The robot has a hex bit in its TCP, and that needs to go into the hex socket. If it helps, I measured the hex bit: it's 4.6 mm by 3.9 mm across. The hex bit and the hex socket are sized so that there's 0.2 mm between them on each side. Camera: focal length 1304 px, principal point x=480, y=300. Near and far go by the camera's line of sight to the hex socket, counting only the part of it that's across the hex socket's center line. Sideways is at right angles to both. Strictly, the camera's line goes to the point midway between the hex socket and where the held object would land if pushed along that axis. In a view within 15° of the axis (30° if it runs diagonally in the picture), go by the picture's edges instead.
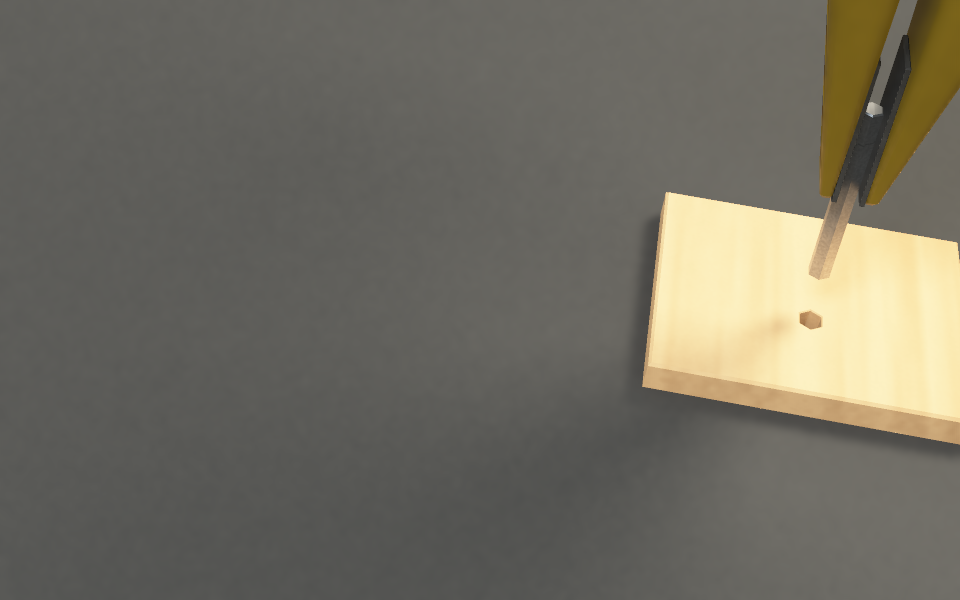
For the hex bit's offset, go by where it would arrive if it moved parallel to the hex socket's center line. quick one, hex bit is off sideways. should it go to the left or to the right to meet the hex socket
to the right
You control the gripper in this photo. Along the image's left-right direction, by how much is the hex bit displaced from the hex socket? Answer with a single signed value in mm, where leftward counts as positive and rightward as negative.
+2 mm
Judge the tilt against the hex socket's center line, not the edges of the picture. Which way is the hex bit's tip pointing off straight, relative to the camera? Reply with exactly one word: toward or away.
toward
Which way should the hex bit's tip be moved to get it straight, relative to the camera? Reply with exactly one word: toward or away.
away
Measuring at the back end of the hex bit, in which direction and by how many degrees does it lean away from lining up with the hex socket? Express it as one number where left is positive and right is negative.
+3°
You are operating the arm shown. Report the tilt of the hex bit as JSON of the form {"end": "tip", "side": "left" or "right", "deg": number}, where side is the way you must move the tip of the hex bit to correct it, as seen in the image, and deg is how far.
{"end": "tip", "side": "left", "deg": 3}
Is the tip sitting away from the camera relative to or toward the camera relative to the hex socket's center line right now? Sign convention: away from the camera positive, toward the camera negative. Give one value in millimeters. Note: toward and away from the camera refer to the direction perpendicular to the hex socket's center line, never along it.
+3
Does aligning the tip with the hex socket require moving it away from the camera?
no
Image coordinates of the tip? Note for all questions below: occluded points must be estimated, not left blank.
x=818, y=273
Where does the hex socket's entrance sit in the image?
x=810, y=319
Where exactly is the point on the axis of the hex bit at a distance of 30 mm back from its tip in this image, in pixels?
x=858, y=150
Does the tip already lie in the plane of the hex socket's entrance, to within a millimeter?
no
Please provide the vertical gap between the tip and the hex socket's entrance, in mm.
10 mm
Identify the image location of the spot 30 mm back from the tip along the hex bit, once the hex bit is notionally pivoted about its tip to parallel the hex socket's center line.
x=864, y=156
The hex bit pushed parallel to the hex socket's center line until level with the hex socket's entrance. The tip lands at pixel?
x=805, y=306
